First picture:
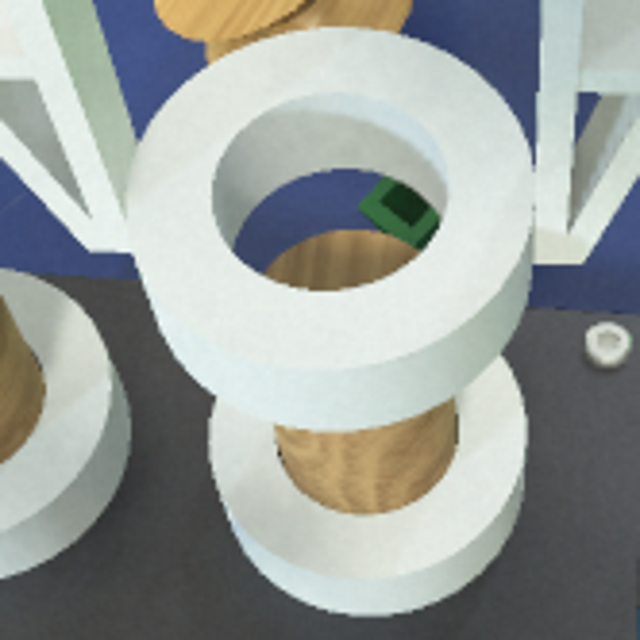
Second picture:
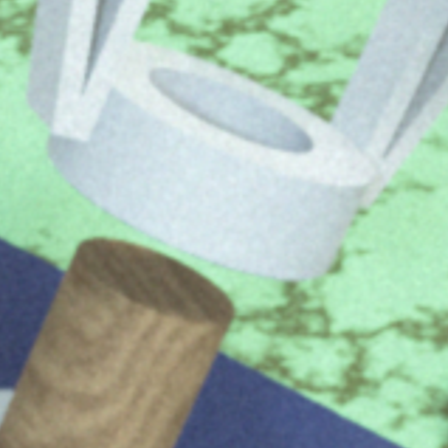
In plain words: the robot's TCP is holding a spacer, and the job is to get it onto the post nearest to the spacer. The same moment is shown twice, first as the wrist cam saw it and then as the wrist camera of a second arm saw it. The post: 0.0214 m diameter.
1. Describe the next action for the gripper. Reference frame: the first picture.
It's lined up and straight, so slide it straight on.
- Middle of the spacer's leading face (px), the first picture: [341, 260]
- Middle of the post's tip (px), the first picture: [349, 315]
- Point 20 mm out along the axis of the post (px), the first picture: [333, 212]
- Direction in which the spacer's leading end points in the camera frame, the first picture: [0.02, 0.48, 0.88]
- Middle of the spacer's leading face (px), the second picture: [189, 203]
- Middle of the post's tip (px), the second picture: [156, 279]
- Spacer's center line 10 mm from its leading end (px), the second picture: [221, 131]
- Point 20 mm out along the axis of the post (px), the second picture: [220, 137]
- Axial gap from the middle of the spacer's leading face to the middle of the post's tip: 11 mm
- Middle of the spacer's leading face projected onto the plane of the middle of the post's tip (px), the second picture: [155, 278]
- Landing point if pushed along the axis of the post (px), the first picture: [349, 313]
